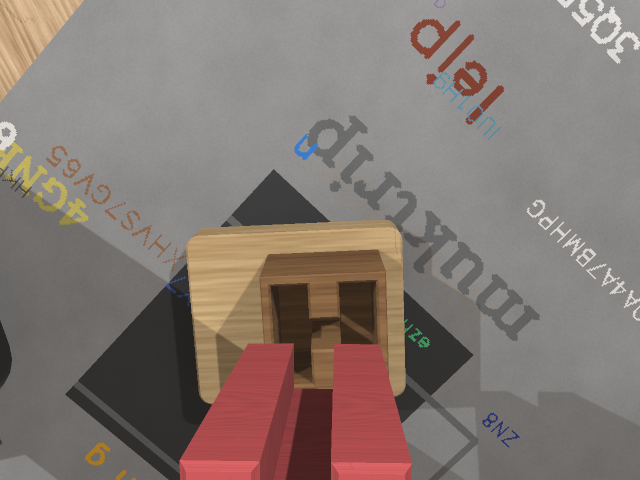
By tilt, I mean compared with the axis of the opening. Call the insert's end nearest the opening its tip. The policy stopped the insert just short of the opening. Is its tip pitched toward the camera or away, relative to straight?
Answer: Its tip is pitched away from the camera.
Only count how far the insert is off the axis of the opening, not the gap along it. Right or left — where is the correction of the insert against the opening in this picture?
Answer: Right
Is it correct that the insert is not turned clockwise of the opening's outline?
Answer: No
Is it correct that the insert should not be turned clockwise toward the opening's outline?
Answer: Yes
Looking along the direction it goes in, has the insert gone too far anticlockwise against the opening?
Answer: No
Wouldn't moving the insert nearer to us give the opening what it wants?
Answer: Yes
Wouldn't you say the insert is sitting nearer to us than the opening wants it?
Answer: No
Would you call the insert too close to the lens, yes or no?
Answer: No
